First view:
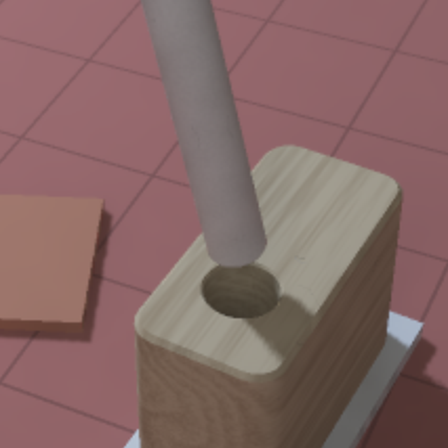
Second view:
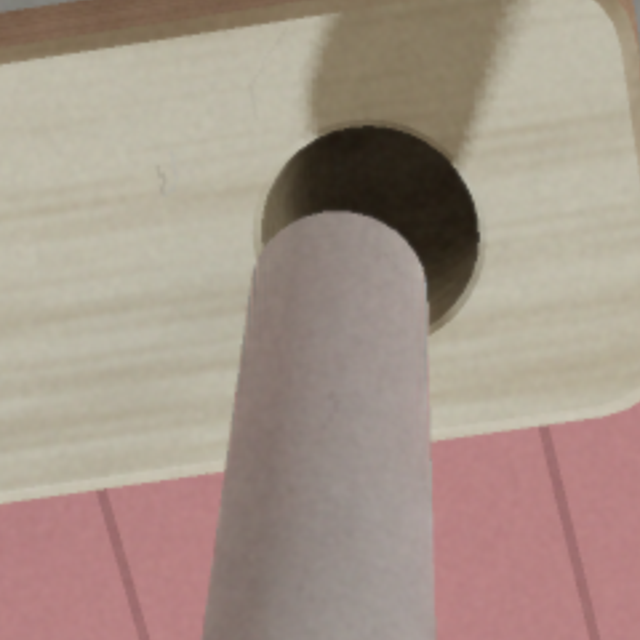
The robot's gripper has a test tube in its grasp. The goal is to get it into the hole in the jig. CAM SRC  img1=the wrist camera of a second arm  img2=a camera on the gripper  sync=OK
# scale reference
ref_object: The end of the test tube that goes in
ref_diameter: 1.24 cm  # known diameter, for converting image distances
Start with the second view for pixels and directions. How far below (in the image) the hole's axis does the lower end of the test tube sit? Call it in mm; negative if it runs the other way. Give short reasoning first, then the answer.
Leading end at x=339, y=289, hole at x=369, y=236
Gap along the axis ≈ 9.1 mm
Pushed straight in, it lands at x=351, y=265
Its miss has a component of 28.9 px down in the image
Scale that way ≈ 13.35 px/mm
Offset = 28.9 / 13.35 = 2.2 mm
So: 2.2
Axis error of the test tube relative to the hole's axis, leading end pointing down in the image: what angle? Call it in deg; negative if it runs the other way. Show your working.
Leading end at x=339, y=289
30 mm back along its center line: x=328, y=479
If it were straight, that would be at x=286, y=387
The difference has a component of 94.5 px down in the image
At about 16.23 px/mm, that's 94.5 / 16.23 = 5.8 mm
Its tail end leans asin(5.8 / 30) = 11° that way, so its leading end points up in the image
So: -11
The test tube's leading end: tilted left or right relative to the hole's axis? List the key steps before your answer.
Leading end at x=339, y=289
30 mm back along its center line: x=328, y=479
If it were straight, that would be at x=286, y=387
The difference has a component of 38.2 px right
At about 16.73 px/mm, that's 38.2 / 16.73 = 2.3 mm
Its tail end leans asin(2.3 / 30) = 4° that way, so its leading end points left
So: Left
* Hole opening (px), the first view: x=242, y=289
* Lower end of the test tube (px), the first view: x=238, y=249
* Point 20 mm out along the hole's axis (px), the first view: x=243, y=217
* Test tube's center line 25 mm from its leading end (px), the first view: x=214, y=153
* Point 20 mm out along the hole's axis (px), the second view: x=341, y=289
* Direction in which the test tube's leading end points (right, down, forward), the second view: [-0.06, -0.44, 0.89]
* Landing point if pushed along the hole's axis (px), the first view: x=237, y=281
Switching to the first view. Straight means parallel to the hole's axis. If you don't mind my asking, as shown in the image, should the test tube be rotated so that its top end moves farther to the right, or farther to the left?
Its top end should move 12° farther to the right.
